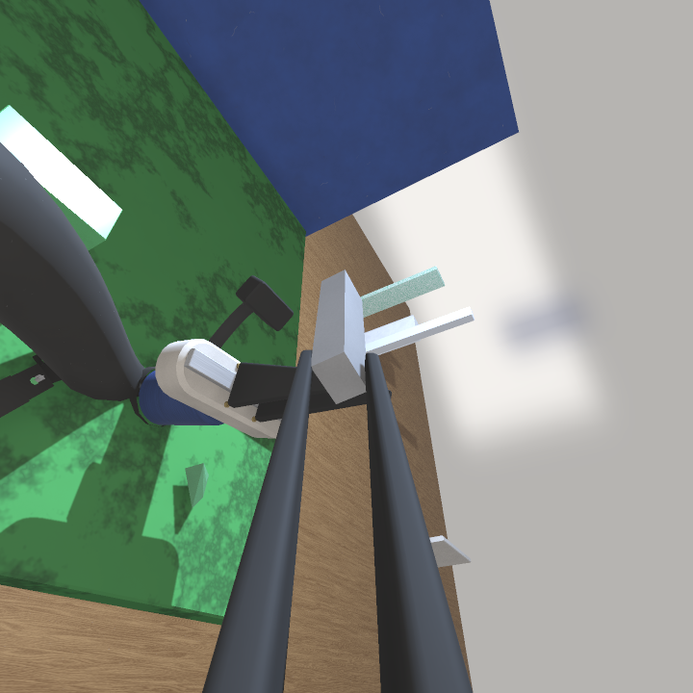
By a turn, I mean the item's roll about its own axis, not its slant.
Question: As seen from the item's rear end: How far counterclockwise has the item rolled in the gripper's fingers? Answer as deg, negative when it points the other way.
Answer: 31.1
